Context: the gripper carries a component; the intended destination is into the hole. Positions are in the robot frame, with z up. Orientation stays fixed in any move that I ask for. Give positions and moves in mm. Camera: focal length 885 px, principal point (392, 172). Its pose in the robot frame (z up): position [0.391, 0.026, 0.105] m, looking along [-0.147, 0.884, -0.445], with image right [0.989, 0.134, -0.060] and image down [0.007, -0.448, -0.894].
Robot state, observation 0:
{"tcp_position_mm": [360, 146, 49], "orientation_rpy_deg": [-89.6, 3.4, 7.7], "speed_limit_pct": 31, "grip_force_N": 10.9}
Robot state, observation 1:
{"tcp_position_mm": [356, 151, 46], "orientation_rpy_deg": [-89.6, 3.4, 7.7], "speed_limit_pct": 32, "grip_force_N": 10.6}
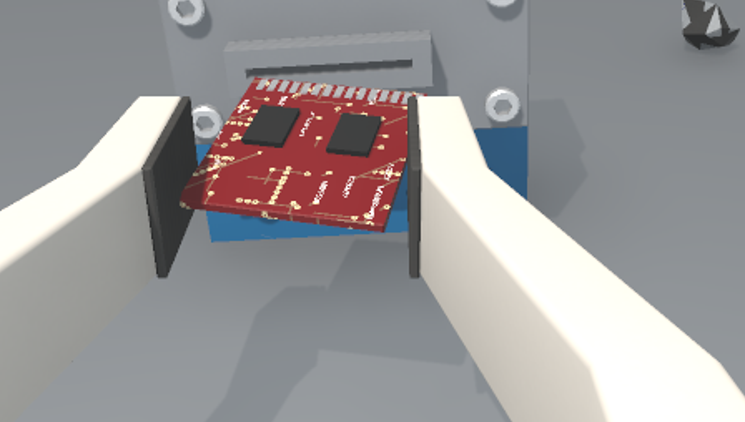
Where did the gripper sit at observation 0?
[360, 146, 49]

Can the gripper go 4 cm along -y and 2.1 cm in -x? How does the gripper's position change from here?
[-21, -40, 0]

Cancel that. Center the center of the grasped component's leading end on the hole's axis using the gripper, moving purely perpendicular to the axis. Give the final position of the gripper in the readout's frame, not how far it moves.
[353, 151, 45]

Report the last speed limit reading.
32%
